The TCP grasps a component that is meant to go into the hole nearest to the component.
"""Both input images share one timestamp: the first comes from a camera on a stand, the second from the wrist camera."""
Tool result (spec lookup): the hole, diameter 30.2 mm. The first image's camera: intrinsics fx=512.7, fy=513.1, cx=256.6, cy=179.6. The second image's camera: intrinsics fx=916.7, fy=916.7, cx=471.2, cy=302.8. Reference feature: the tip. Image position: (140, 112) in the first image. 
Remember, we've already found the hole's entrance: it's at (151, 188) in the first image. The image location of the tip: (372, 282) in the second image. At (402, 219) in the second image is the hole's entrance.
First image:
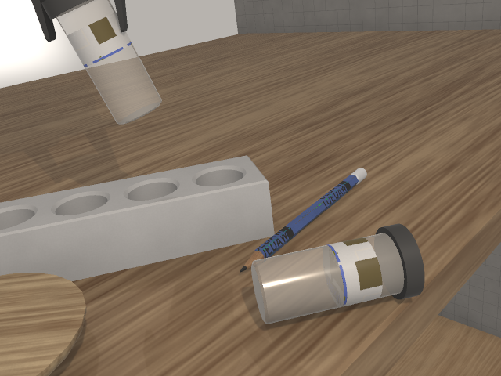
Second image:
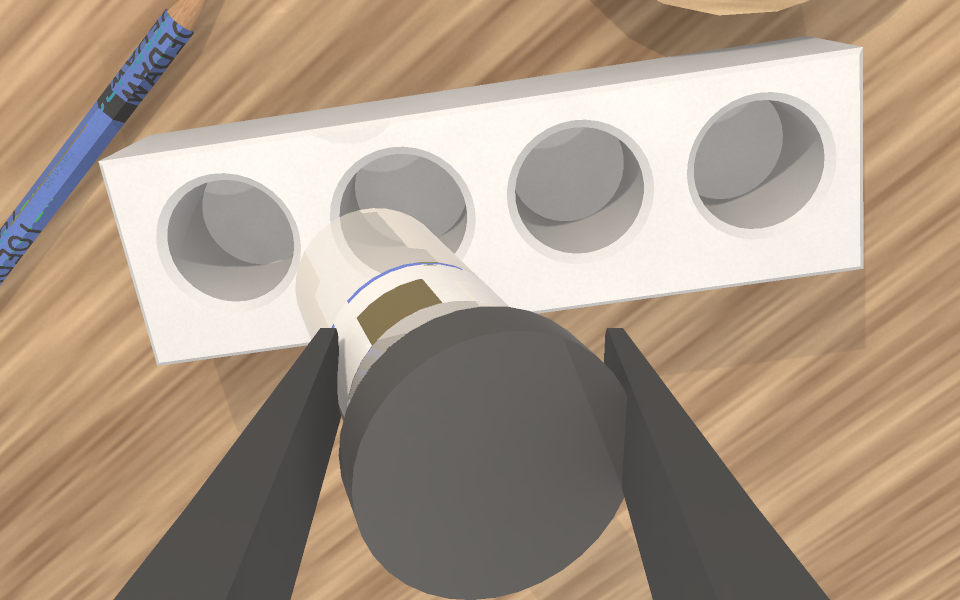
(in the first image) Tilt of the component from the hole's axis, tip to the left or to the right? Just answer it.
right

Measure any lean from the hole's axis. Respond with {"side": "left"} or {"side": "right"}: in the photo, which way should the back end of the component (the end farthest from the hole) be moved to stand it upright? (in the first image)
{"side": "right"}
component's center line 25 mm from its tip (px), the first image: (118, 73)
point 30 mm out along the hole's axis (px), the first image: (142, 141)
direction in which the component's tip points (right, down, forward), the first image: [0.40, 0.83, 0.38]
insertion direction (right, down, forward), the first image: [0.11, 0.92, 0.37]
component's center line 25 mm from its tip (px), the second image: (404, 329)
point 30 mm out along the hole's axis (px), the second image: (392, 257)
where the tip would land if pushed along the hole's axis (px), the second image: (393, 218)
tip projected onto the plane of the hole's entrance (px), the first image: (155, 188)
